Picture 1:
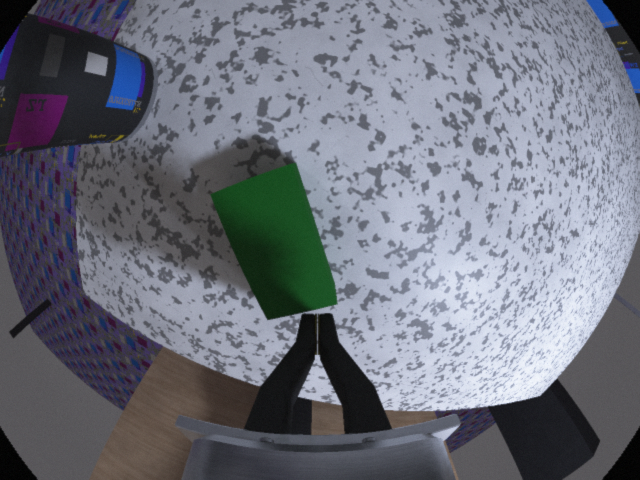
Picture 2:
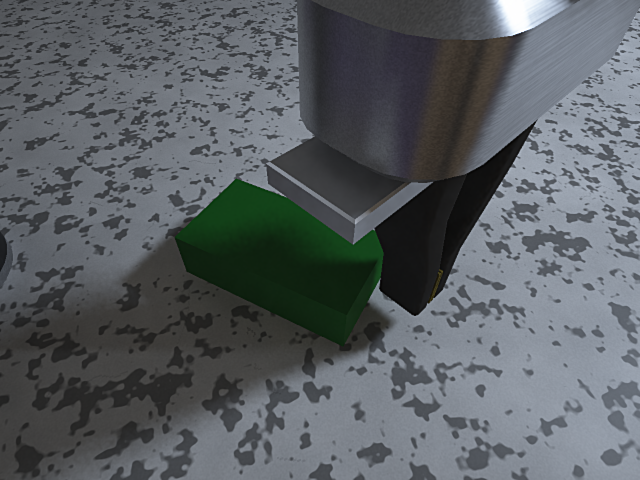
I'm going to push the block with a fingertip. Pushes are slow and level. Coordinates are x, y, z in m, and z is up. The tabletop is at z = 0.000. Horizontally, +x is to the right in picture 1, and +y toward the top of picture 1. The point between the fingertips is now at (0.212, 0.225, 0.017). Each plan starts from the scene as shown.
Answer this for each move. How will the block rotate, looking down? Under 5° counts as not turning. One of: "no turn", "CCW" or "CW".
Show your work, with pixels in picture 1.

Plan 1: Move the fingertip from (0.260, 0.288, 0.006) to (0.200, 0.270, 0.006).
Center of mass: (279, 245)
Path: (400, 221) to (295, 252)
Looking along the push, its line passes 0.009 m left of the center of mass.
Pushing on the left turns it clockwise.
Answer: CW

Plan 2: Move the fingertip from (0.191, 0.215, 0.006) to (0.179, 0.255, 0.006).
Center of mass: (279, 245)
Path: (287, 324) to (262, 274)
Looking along the push, its line passes 0.018 m left of the center of mass.
Pushing on the left turns it clockwise.
Answer: CW

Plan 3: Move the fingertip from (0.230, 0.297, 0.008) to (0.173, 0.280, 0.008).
Center of mass: (279, 245)
Path: (349, 205) to (247, 236)
Looking along the push, its line passes 0.009 m right of the center of mass.
Pushing on the right turns it counterclockwise.
Answer: CCW

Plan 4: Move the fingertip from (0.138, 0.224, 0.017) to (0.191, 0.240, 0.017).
Center of mass: (279, 245)
Path: (207, 319) to (281, 304)
Looking along the push, its line passes 0.034 m right of the center of mass.
Pushing on the right turns it counterclockwise.
Answer: CCW

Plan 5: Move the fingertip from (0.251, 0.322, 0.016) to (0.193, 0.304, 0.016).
Center of mass: (279, 245)
Path: (395, 162) to (278, 195)
Looking along the push, its line passes 0.026 m right of the center of mass.
Pushing on the right turns it counterclockwise.
Answer: CCW
